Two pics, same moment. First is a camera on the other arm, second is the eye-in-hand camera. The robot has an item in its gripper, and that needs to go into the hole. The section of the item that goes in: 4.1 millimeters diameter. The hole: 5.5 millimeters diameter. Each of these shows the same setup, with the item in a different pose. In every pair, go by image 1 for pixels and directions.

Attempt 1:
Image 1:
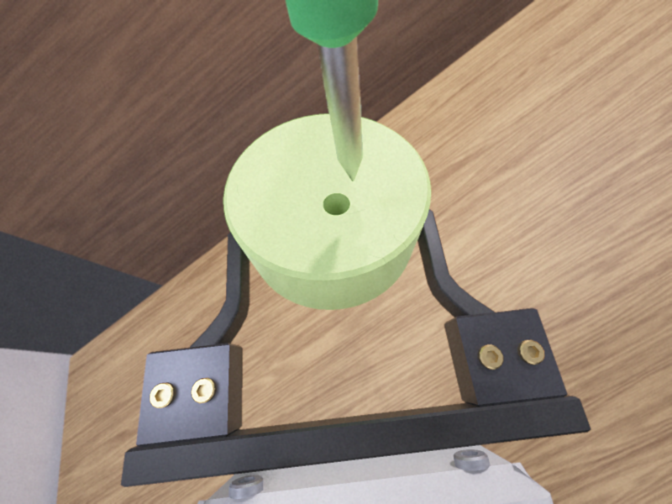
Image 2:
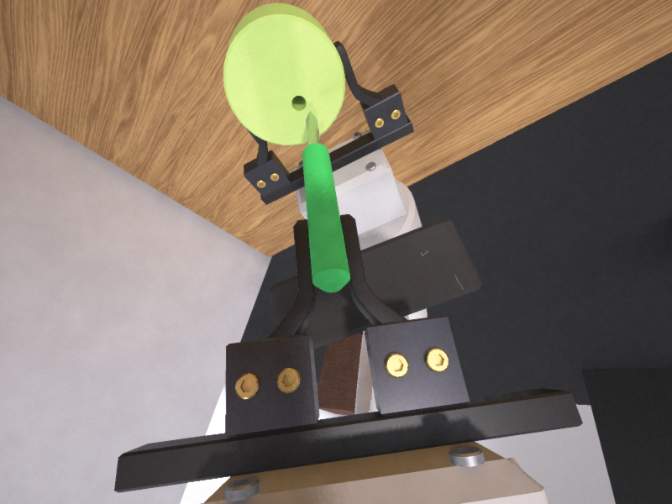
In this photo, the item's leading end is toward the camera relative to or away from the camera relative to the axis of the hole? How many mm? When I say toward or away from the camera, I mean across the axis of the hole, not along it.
Toward, 1 mm
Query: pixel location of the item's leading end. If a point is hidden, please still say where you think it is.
(352, 179)

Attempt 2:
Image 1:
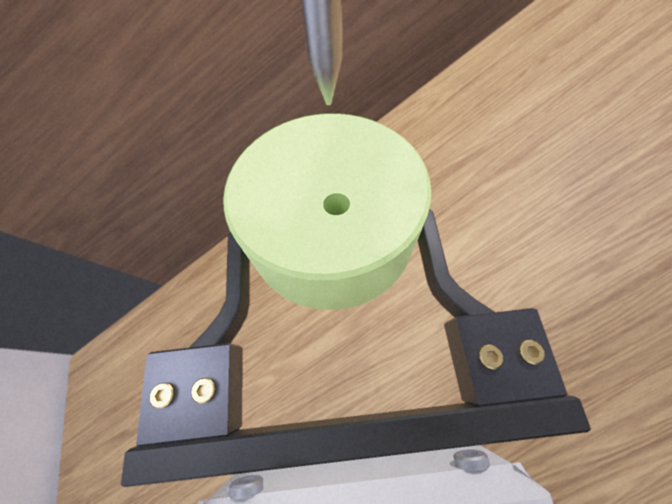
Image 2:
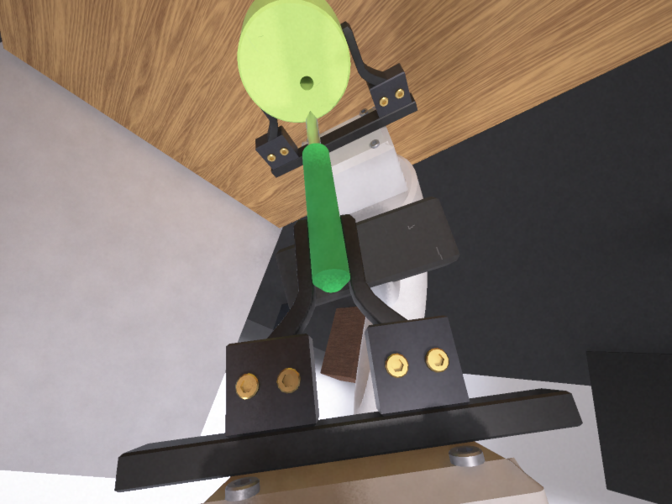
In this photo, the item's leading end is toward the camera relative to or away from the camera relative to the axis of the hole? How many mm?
0 mm
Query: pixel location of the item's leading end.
(328, 103)

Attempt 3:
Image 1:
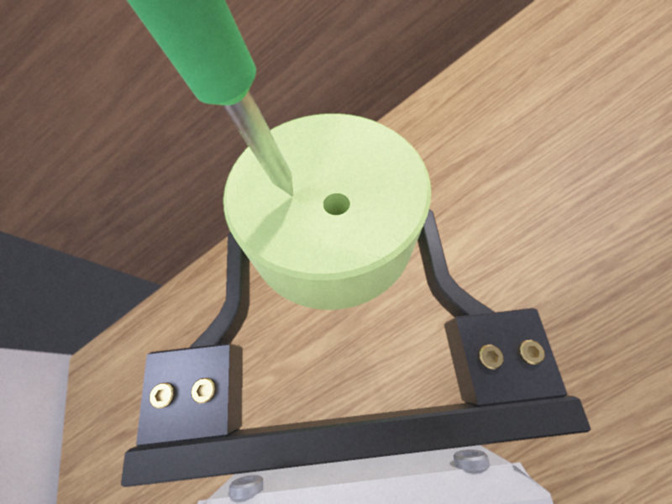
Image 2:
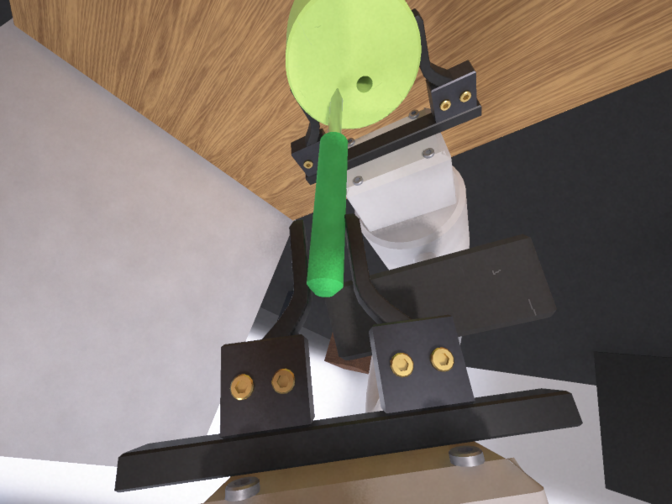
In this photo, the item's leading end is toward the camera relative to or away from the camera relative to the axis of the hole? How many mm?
Away, 4 mm
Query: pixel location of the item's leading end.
(292, 195)

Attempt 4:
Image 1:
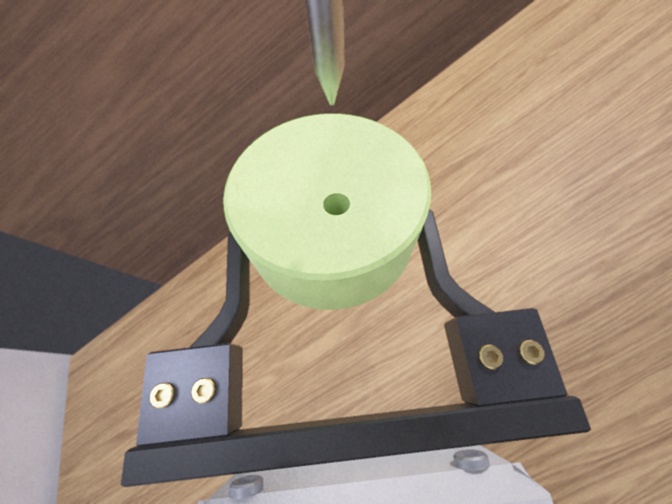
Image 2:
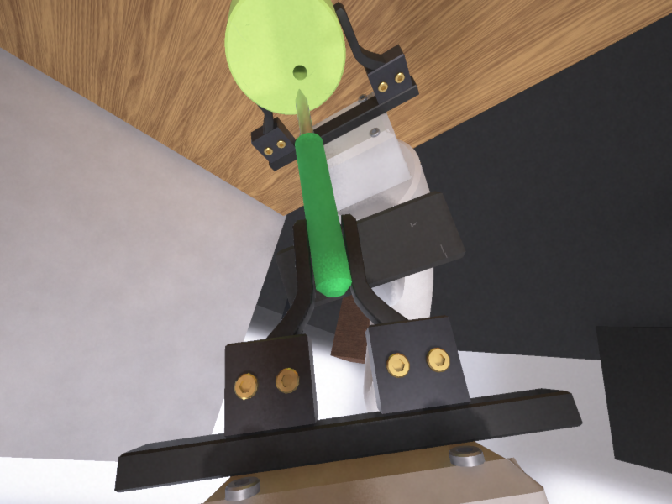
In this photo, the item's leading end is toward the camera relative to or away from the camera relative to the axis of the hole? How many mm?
Away, 4 mm
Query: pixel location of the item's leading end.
(331, 103)

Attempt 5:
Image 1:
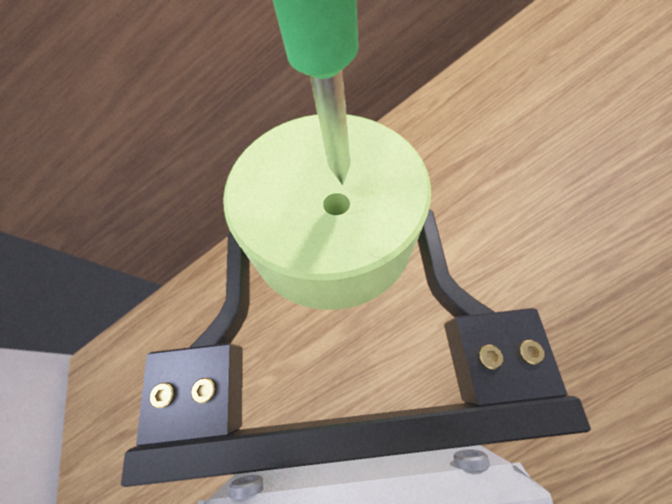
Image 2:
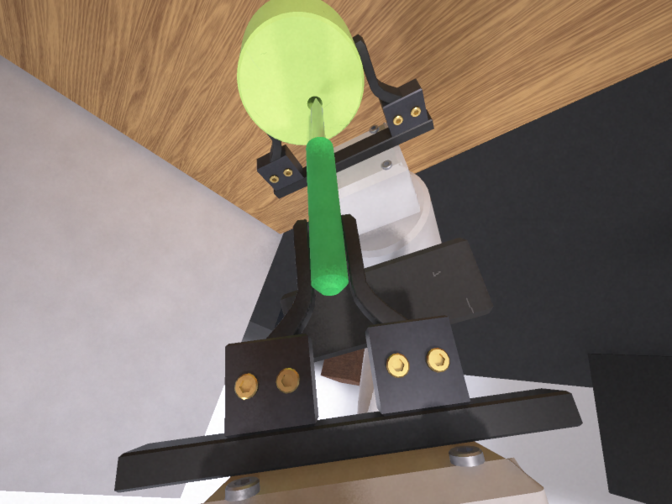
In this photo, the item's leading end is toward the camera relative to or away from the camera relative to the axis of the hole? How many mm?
Away, 3 mm
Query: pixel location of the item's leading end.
(342, 183)

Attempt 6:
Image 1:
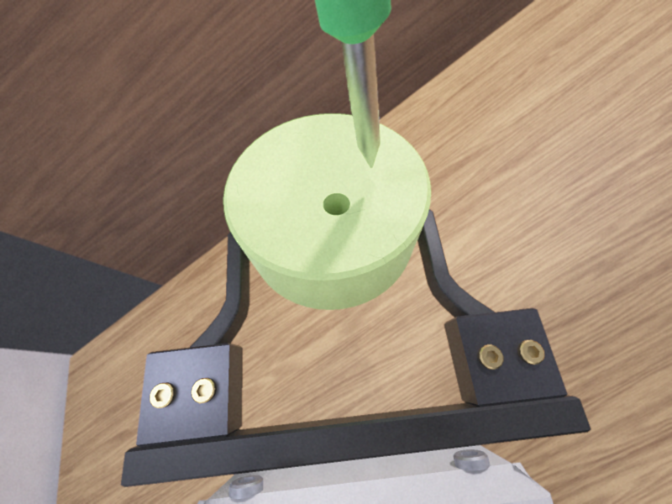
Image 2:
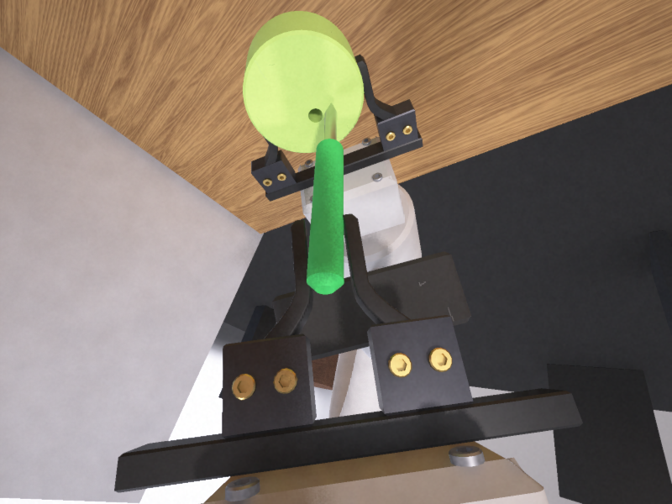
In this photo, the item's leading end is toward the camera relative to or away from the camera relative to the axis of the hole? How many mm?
Away, 5 mm
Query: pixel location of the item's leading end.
(371, 167)
